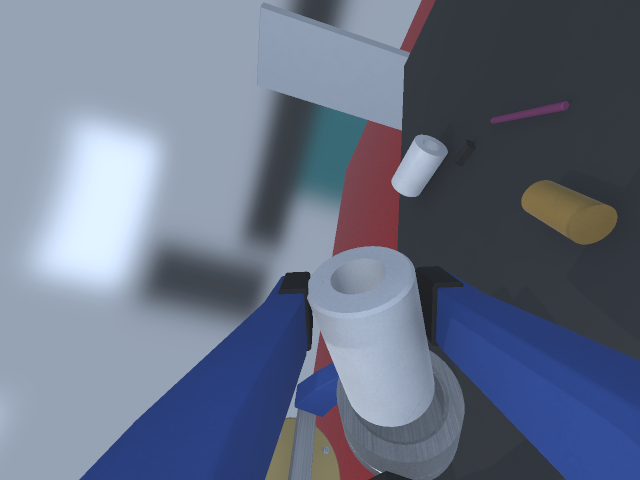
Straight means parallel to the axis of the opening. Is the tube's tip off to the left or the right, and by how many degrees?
The right, 8°
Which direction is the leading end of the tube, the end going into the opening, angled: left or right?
right
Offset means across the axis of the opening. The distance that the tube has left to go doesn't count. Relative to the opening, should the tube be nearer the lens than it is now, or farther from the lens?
Farther
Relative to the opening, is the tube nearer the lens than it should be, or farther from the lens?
Nearer
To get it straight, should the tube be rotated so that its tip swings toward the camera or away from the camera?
Away from the camera
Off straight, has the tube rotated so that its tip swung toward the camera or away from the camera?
Toward the camera
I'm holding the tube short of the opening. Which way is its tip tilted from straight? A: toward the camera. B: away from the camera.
A
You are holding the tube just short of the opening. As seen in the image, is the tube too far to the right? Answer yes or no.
No
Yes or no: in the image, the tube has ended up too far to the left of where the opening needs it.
Yes
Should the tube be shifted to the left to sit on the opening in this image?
No
